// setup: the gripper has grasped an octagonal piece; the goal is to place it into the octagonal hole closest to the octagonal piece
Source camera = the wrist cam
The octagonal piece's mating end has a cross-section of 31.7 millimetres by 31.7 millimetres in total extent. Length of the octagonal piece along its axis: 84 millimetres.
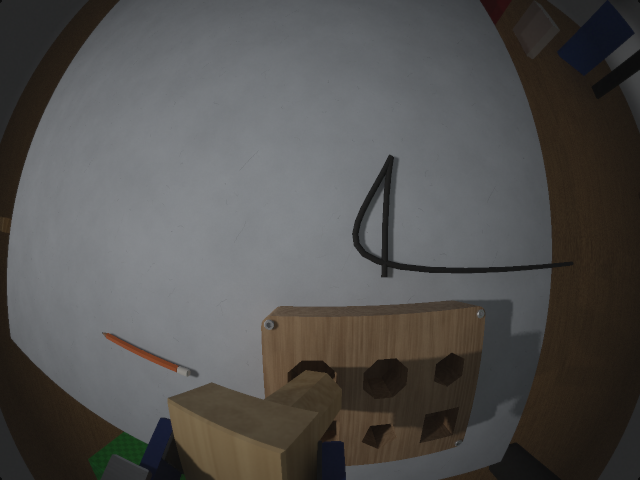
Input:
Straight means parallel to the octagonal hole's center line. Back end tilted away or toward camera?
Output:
toward
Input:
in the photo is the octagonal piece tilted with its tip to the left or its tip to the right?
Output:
right
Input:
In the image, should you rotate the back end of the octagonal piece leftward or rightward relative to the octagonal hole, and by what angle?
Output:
Rightward, 21°
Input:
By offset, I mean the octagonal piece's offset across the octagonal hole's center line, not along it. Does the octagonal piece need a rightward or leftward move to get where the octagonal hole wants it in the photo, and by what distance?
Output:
Leftward, 2.5 mm
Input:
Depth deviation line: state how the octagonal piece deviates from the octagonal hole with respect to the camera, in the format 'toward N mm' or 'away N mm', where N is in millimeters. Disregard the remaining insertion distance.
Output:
away 1.8 mm
